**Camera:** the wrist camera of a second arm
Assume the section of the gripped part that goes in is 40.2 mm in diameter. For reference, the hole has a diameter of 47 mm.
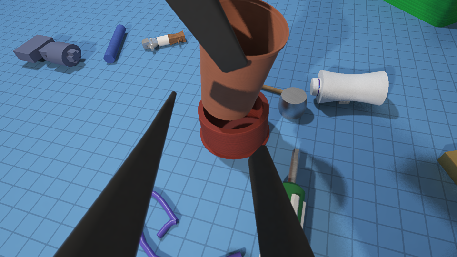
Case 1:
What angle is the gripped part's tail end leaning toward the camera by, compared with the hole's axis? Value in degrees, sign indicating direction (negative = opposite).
10
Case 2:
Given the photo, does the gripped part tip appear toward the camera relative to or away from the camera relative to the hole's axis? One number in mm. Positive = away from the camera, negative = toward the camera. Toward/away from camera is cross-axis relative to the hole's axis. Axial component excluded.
1.6
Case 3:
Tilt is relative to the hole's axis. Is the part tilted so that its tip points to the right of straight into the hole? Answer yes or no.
no
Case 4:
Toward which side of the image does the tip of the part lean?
Left
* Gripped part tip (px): (227, 98)
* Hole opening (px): (233, 106)
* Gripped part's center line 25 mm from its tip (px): (232, 76)
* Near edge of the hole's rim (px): (234, 129)
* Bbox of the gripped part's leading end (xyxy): [201, 78, 253, 120]
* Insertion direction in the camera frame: [0.07, 0.65, 0.76]
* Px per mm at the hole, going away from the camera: 0.9
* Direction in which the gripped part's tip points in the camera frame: [-0.12, 0.51, 0.85]
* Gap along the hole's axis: 7.5 mm
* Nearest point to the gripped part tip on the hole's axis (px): (232, 99)
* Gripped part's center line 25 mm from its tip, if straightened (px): (225, 71)
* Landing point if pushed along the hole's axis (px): (228, 105)
